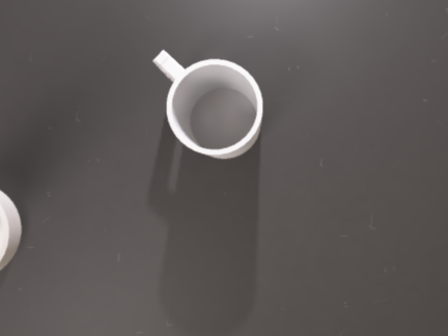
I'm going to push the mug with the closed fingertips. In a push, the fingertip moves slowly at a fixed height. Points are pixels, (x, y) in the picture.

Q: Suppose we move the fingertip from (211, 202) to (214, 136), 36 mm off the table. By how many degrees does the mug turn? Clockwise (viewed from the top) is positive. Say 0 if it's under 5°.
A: 0

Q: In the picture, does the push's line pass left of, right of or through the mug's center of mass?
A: Through it

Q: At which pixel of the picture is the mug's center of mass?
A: (215, 111)

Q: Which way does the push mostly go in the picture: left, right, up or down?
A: up
